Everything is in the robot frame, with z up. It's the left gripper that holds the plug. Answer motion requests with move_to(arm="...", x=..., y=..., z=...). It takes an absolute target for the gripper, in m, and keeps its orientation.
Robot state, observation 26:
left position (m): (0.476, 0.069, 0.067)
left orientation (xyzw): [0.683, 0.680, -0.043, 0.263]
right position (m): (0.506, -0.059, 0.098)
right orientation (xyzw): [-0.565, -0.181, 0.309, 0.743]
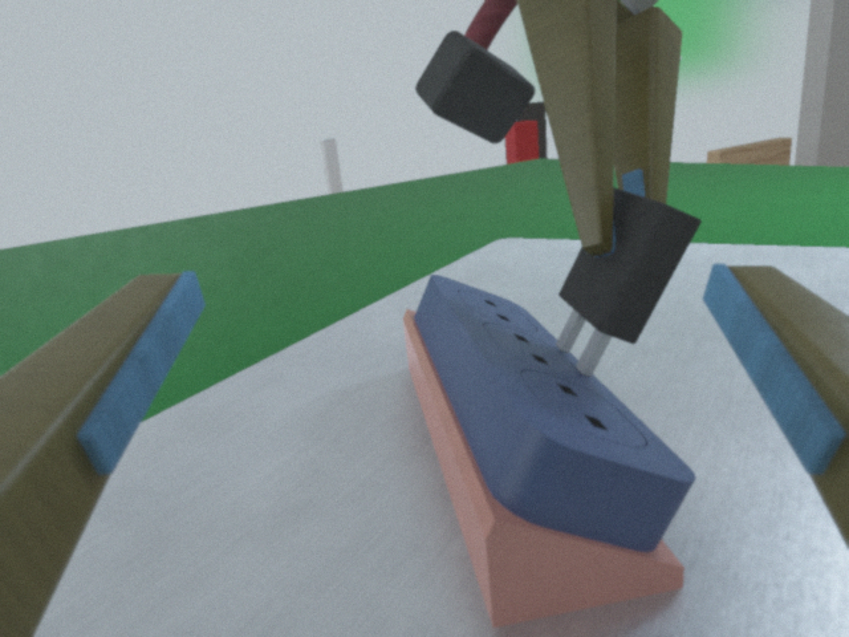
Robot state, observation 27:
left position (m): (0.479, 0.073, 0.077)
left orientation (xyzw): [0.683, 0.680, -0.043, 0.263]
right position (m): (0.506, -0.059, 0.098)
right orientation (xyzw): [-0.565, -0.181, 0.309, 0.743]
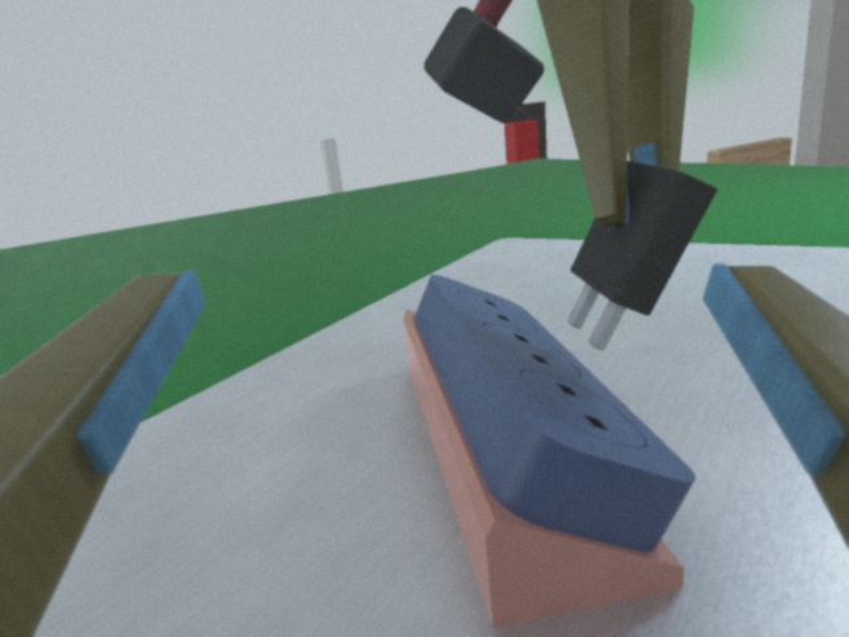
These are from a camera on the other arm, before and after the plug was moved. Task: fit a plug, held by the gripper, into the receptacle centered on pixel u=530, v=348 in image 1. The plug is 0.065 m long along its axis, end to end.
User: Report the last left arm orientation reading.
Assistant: [0.683, 0.680, -0.043, 0.263]

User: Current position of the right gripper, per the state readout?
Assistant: (0.506, -0.059, 0.098)

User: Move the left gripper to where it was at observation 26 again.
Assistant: move_to(arm="left", x=0.476, y=0.069, z=0.067)

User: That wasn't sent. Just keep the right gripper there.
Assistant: move_to(arm="right", x=0.506, y=-0.059, z=0.098)
